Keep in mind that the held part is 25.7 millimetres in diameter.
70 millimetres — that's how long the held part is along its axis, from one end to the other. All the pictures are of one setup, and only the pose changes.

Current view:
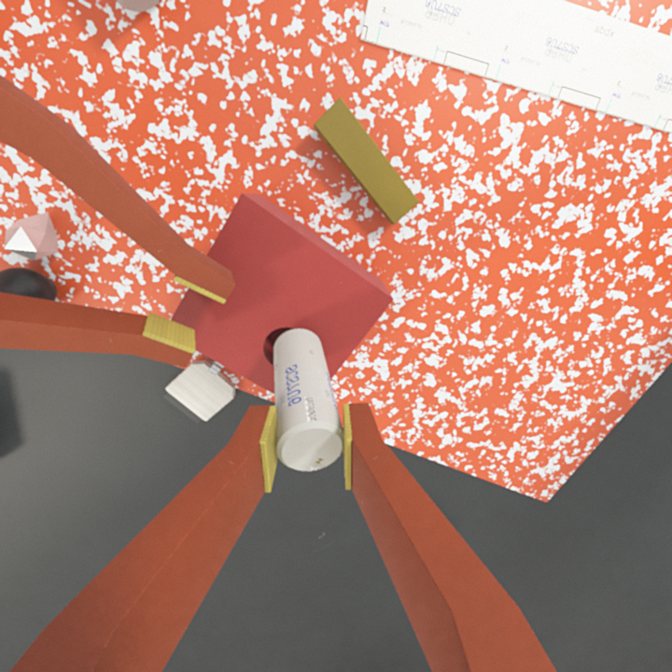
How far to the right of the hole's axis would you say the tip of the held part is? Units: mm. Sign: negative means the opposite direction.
6
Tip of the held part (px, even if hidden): (297, 347)
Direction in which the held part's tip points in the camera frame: [-0.19, -0.48, 0.85]

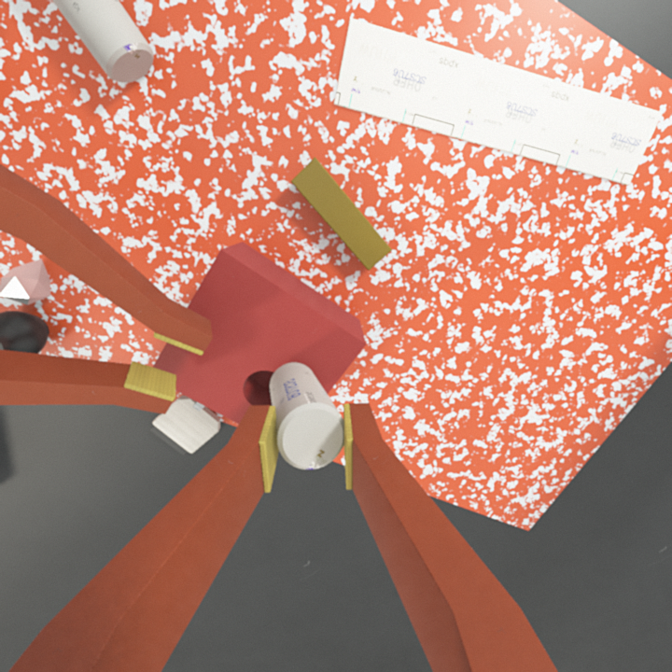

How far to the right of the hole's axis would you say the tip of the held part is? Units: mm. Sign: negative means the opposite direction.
14
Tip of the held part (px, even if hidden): (292, 384)
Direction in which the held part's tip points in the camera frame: [-0.25, -0.11, 0.96]

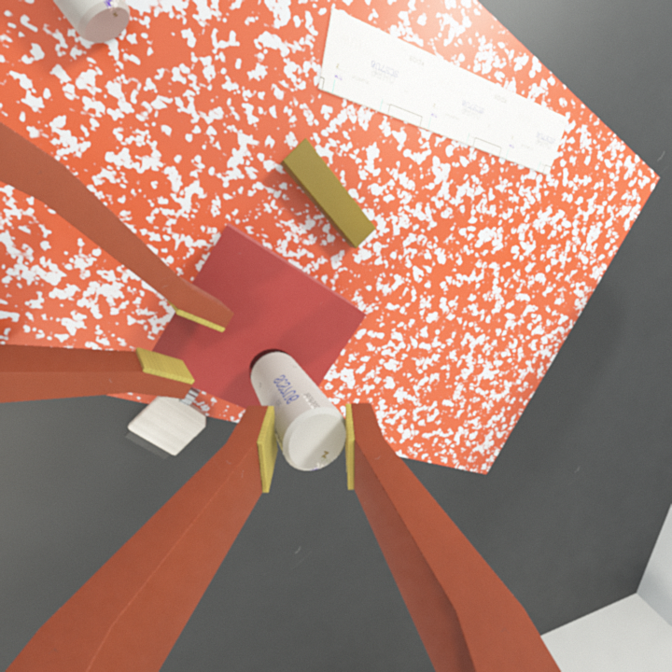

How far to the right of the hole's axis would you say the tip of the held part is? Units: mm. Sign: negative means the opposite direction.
1
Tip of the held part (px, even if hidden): (274, 373)
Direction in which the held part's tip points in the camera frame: [-0.41, -0.23, 0.88]

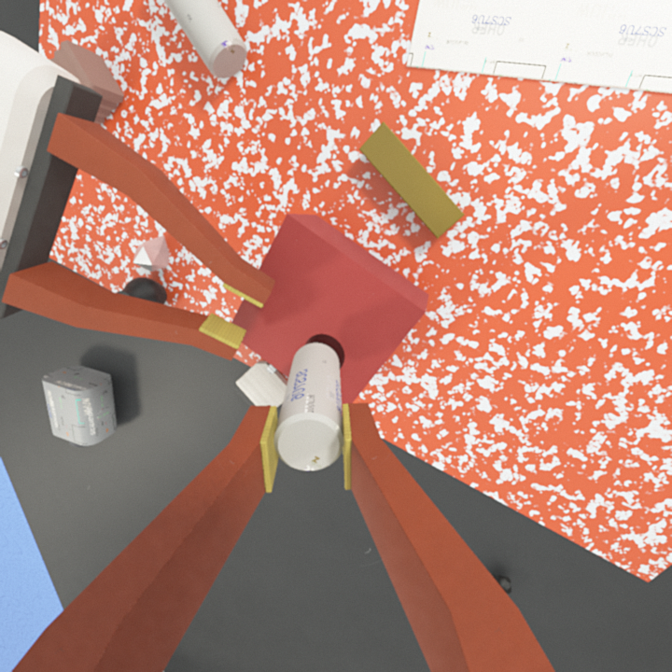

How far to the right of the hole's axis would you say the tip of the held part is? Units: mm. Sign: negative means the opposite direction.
0
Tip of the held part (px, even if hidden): (316, 363)
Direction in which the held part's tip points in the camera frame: [-0.03, -0.32, 0.95]

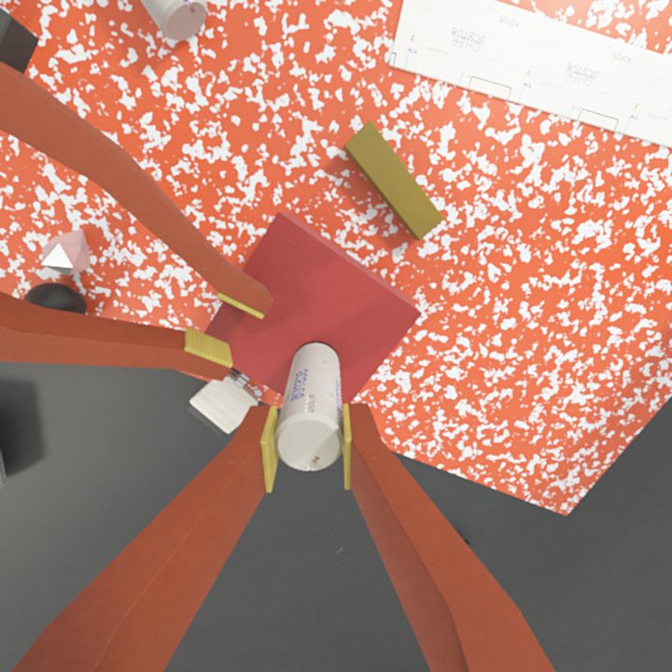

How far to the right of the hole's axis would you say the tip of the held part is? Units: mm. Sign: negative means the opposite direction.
0
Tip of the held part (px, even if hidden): (316, 363)
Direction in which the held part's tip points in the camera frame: [-0.03, -0.32, 0.95]

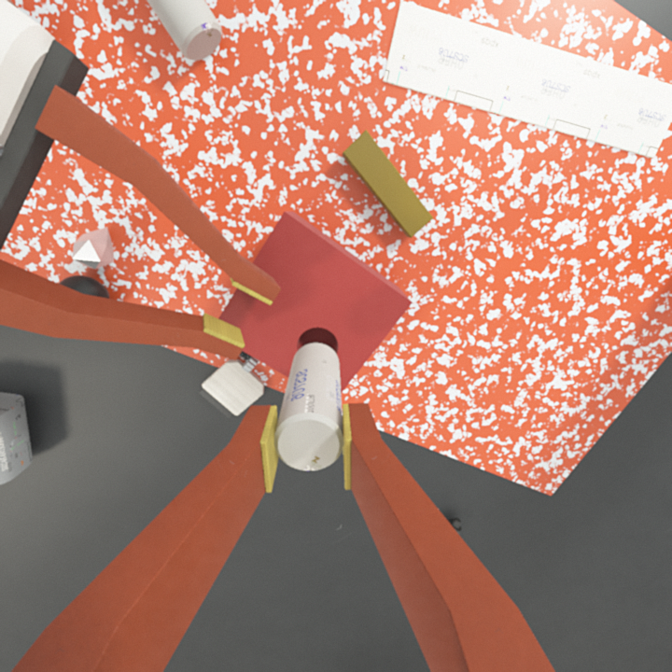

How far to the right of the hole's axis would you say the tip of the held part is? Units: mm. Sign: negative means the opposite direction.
0
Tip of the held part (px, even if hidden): (316, 363)
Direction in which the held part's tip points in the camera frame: [-0.03, -0.32, 0.95]

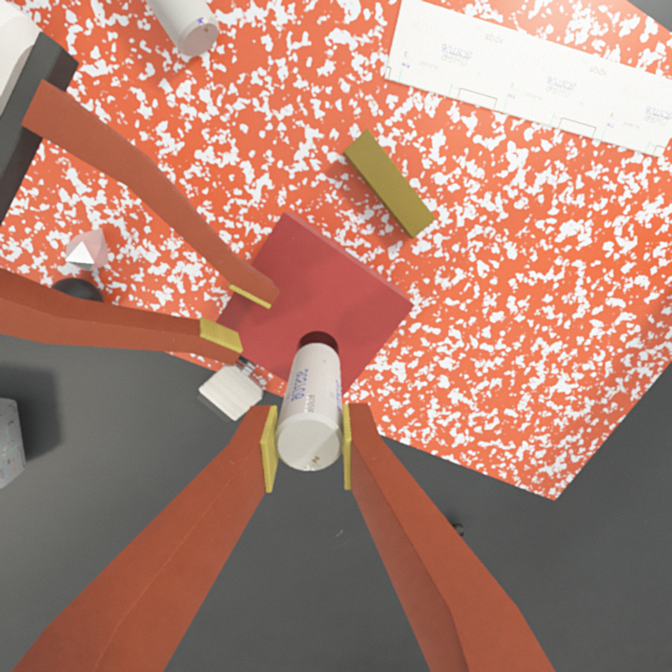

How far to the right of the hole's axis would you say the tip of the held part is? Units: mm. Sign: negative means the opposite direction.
0
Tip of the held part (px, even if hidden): (316, 363)
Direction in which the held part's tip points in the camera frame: [-0.03, -0.32, 0.95]

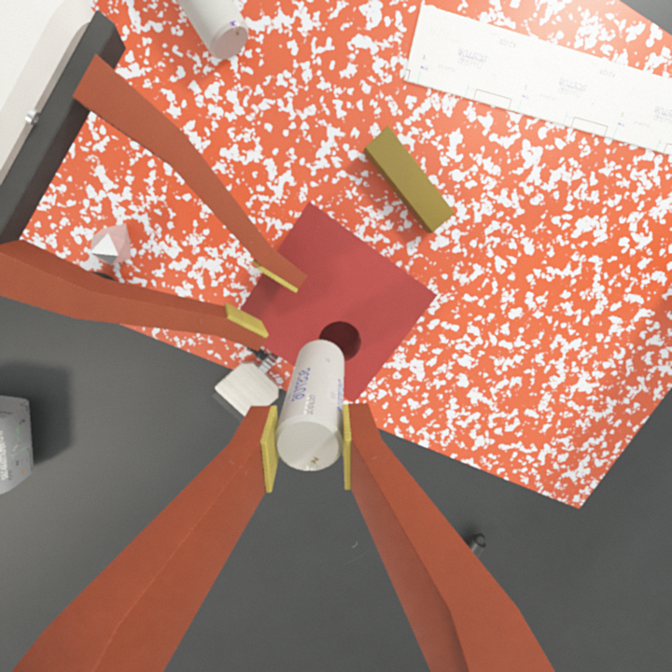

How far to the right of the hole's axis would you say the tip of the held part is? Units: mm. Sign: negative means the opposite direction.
-11
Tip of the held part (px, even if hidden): (320, 360)
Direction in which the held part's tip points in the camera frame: [0.01, -0.36, 0.93]
